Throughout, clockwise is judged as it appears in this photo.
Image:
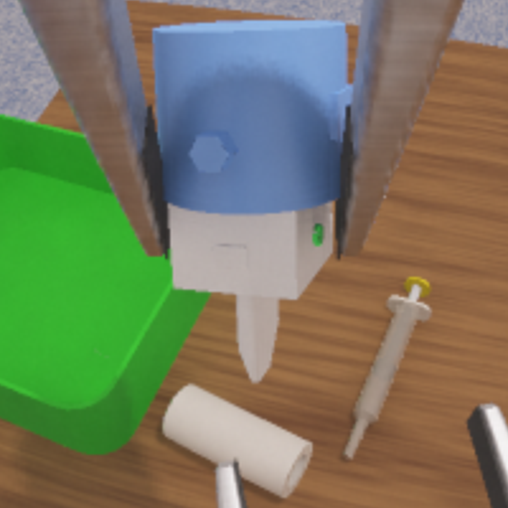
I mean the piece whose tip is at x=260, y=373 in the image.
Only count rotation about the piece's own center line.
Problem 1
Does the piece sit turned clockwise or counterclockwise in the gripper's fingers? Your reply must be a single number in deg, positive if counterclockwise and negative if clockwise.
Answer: -17

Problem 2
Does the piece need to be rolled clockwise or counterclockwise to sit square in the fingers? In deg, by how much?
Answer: 17 deg counterclockwise
